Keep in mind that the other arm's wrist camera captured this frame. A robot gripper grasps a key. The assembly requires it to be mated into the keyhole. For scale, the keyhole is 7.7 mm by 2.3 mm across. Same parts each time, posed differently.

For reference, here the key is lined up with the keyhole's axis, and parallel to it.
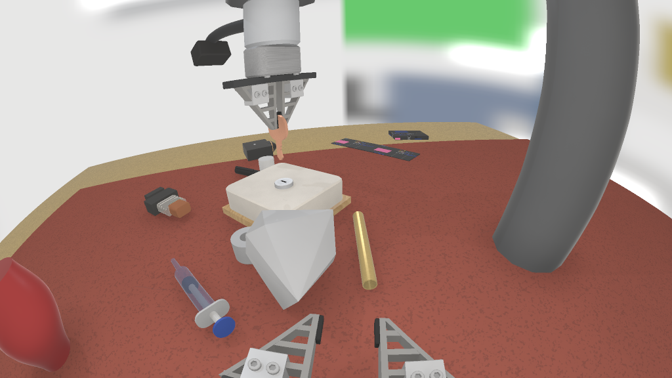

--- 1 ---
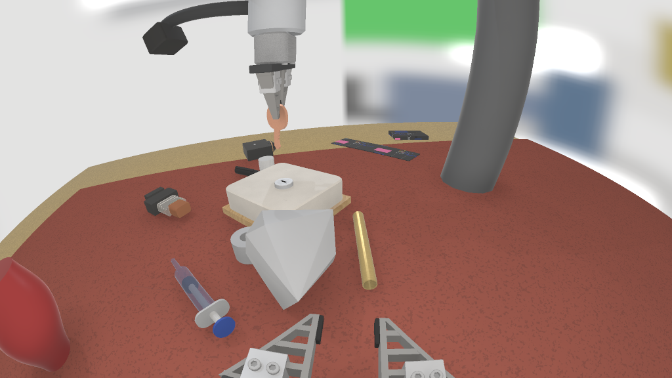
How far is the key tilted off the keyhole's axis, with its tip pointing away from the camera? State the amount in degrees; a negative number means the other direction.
+5
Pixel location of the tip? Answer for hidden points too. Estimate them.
[277, 148]
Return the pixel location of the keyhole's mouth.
[283, 181]
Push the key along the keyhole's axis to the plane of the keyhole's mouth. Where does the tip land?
[281, 181]
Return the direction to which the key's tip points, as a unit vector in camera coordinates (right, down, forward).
[-0.07, 0.85, 0.51]

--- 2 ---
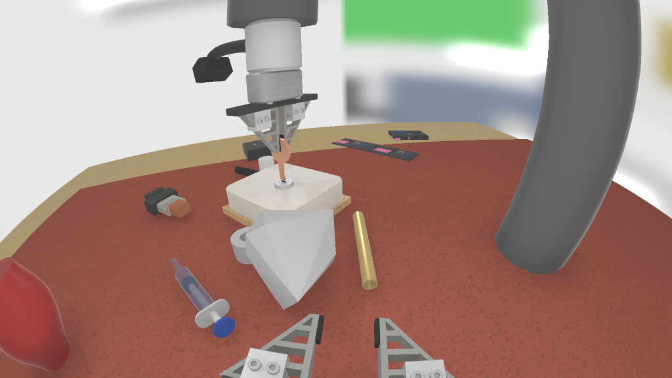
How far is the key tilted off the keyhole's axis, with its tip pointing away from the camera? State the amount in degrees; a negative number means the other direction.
0
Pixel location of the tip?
[283, 180]
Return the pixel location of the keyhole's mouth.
[283, 181]
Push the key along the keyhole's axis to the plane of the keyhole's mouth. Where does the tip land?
[283, 181]
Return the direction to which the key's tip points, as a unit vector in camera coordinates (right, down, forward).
[0.02, 0.89, 0.46]

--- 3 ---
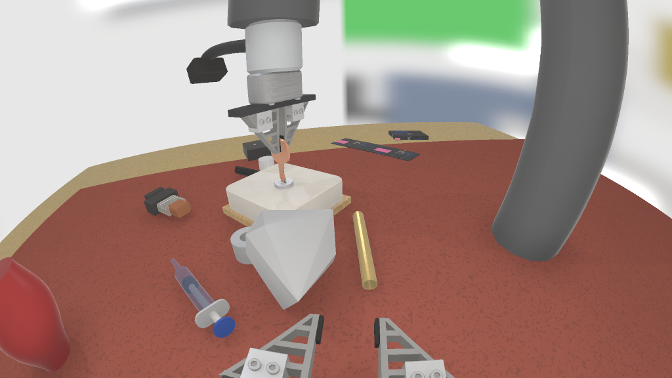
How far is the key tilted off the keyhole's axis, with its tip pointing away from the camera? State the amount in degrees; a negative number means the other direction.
0
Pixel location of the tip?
[283, 181]
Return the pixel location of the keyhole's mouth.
[283, 181]
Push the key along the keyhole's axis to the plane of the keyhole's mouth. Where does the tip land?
[283, 181]
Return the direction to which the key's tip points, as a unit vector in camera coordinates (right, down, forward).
[0.02, 0.89, 0.46]

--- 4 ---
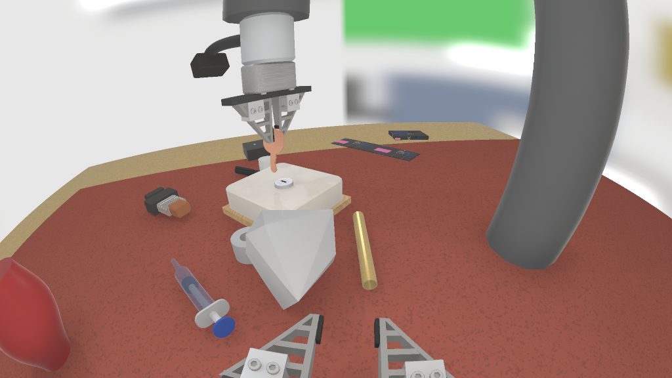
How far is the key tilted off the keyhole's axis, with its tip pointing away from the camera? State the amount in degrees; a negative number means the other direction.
-5
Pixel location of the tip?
[274, 172]
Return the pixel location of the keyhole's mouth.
[283, 181]
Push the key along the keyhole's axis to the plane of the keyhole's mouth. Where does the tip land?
[275, 180]
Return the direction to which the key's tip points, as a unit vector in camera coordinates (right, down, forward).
[-0.05, 0.93, 0.36]

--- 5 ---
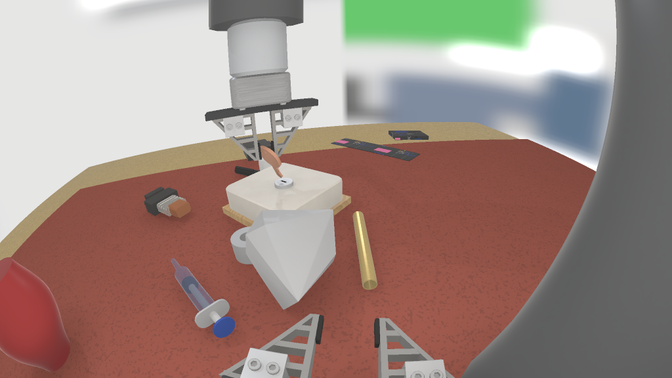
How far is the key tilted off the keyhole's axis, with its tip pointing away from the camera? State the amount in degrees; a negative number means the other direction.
+28
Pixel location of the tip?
[281, 176]
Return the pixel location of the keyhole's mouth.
[283, 181]
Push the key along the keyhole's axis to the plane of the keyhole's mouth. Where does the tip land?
[281, 180]
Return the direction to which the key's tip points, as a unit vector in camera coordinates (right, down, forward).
[0.16, 0.53, 0.84]

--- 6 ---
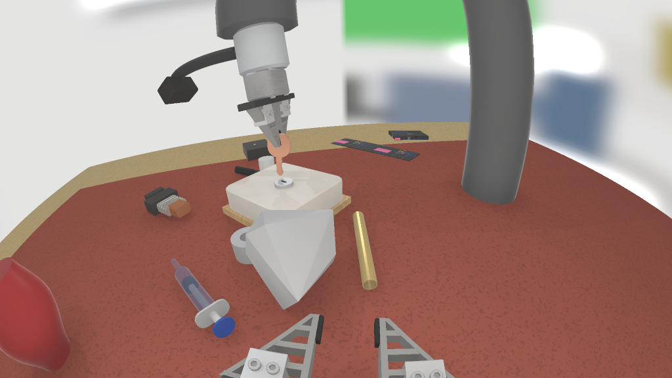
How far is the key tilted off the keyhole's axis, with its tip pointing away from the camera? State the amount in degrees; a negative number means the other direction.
-3
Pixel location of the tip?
[280, 175]
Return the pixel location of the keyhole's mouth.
[283, 181]
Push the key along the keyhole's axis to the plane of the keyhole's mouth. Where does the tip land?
[280, 177]
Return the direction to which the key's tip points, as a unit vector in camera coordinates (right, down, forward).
[-0.02, 0.92, 0.40]

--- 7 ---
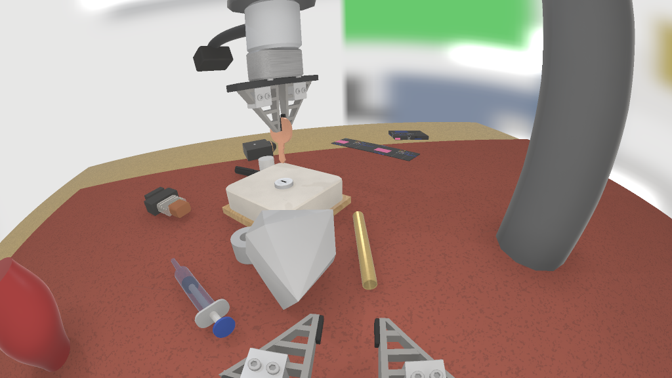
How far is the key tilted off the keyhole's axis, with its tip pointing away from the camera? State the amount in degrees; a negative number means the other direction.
-5
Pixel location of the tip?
[282, 162]
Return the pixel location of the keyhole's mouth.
[283, 181]
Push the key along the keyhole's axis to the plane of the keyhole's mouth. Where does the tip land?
[285, 181]
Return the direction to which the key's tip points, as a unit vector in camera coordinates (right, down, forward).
[0.01, 0.93, 0.37]
